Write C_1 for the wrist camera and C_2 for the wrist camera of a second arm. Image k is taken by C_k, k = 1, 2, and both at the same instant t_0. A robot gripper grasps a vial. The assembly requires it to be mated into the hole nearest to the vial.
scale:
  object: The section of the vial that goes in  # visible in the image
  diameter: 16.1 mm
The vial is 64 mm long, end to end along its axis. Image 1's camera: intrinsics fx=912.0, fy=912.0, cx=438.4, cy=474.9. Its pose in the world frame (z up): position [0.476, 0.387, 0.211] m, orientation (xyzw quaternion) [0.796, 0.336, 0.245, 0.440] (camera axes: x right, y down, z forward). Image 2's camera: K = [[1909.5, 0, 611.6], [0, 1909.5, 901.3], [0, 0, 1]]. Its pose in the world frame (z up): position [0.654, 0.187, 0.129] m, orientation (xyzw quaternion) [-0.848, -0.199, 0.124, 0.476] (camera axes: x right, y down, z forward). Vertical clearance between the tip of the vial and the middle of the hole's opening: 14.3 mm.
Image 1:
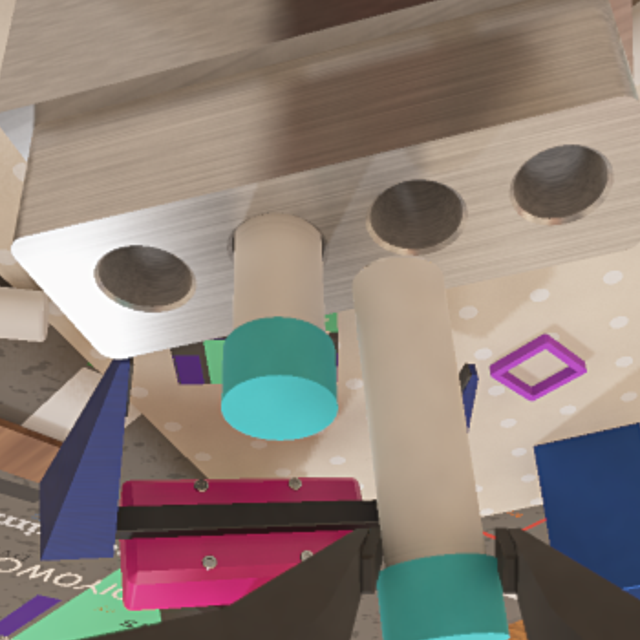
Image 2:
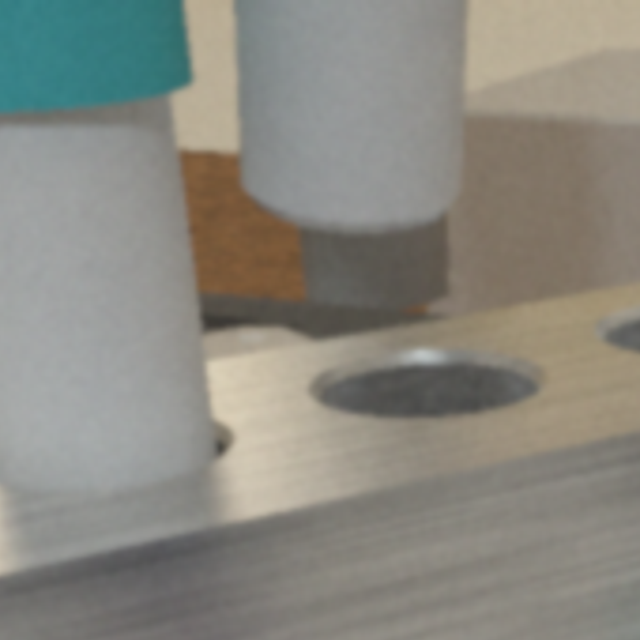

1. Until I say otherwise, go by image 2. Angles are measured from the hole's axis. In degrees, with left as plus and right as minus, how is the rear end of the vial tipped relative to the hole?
-5°
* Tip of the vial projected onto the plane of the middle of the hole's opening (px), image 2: (368,387)
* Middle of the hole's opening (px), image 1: (417,219)
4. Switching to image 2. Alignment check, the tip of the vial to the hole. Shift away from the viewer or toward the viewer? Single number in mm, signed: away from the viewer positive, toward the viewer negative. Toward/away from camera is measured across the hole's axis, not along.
1
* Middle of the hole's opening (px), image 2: (428,382)
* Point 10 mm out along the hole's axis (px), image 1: (421,260)
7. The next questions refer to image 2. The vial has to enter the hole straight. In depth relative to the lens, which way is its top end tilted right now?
Toward the lens
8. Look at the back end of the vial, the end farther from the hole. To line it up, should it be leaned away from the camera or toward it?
Away
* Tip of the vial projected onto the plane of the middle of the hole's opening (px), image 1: (391,218)
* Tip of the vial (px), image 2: (351,194)
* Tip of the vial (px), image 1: (397,277)
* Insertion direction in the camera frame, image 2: [0.02, 0.86, 0.52]
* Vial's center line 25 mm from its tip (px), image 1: (415,409)
